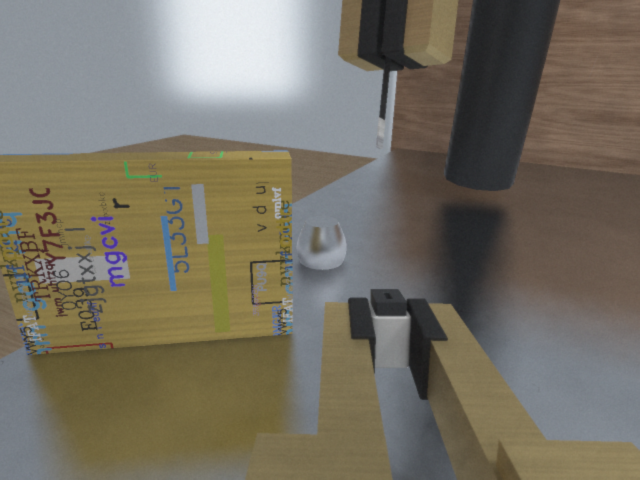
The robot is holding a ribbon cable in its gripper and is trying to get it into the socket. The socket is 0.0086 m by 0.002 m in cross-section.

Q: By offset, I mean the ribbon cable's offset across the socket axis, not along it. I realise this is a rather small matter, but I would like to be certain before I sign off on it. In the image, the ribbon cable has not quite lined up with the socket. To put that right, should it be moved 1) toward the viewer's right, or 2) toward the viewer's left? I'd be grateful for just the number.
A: 1
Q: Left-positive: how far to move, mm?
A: -4.5 mm
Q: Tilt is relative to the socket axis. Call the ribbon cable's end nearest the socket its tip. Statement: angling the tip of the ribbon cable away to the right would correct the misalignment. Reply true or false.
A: true
